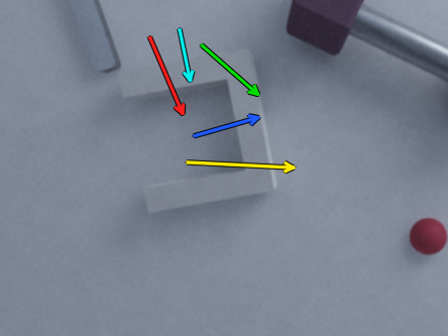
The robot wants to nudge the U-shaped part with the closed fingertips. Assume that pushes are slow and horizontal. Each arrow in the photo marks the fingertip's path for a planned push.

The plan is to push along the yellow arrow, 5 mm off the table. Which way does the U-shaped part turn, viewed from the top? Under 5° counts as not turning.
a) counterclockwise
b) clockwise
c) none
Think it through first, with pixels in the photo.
The push goes from (187, 162) to (293, 167).
In the photo, it goes mostly right.
The center of mass is at (214, 129).
The push's line passes below the center of mass.
Pushing right, below the center of mass, turns it counterclockwise.
Answer: a
